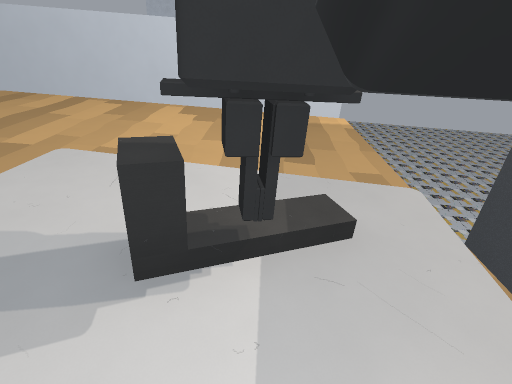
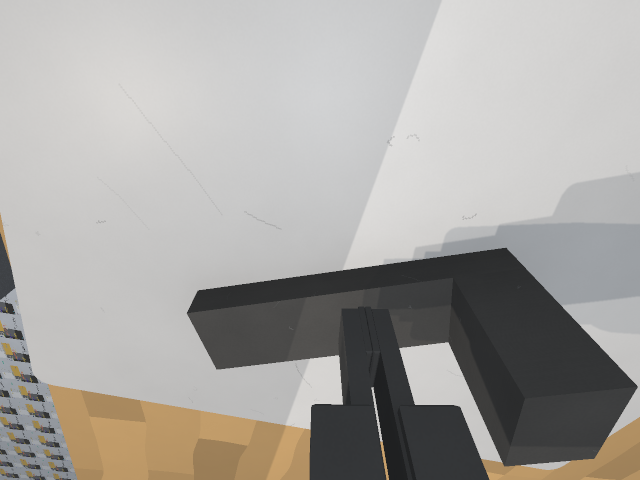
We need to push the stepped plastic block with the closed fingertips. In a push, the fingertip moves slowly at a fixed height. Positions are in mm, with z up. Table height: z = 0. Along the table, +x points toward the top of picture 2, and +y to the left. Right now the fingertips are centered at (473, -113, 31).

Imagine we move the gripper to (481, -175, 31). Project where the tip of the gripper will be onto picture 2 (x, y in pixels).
(521, 308)

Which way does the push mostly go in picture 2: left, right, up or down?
right

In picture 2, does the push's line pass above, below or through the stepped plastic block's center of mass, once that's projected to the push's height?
Above it

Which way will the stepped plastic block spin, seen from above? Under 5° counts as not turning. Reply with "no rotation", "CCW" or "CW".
CW

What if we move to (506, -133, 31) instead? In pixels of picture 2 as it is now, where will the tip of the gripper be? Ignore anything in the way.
(425, 255)

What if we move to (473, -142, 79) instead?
(489, 457)
